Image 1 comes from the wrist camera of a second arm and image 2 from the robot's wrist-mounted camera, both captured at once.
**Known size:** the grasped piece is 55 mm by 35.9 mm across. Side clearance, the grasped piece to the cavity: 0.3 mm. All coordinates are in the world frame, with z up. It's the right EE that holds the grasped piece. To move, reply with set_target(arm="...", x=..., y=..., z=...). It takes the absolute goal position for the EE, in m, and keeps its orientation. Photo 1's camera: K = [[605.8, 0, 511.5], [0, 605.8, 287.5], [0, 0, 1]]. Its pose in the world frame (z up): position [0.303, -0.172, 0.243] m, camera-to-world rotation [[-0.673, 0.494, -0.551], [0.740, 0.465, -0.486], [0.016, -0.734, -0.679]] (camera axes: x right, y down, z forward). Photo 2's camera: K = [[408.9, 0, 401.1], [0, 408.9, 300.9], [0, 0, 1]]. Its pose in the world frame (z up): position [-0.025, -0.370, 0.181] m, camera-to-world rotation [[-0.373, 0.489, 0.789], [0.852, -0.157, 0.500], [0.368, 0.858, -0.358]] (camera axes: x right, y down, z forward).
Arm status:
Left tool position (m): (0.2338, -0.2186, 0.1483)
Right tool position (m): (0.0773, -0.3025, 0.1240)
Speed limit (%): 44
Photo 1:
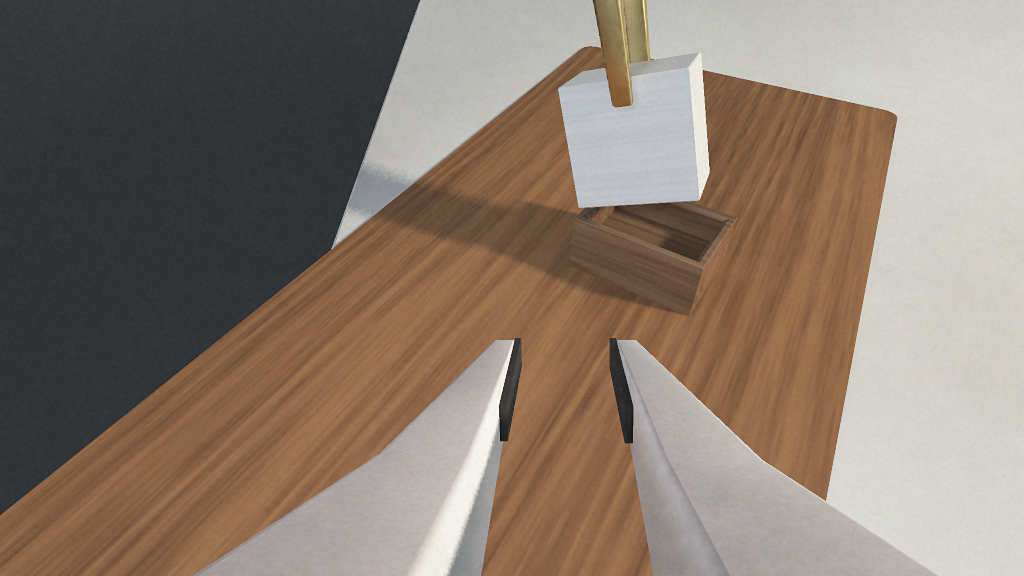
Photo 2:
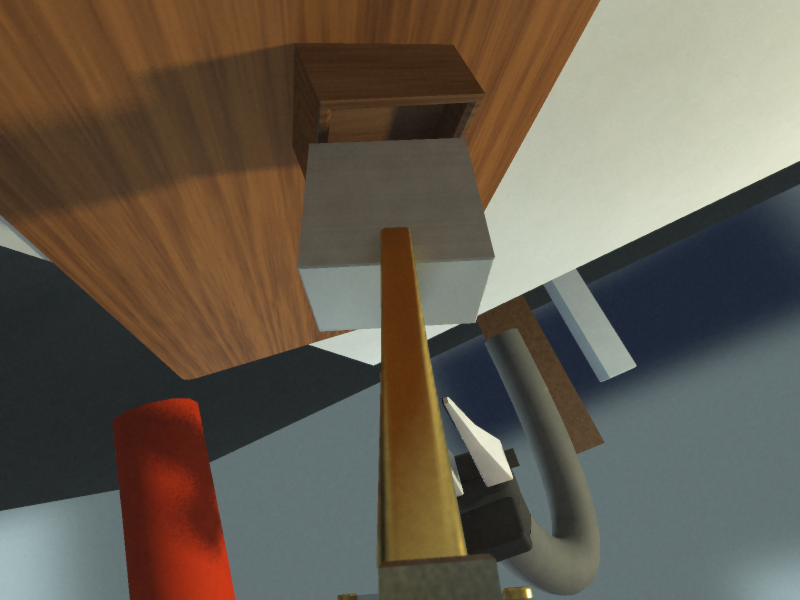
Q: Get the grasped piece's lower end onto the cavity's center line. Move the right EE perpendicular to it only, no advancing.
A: set_target(arm="right", x=0.0740, y=-0.2954, z=0.1240)
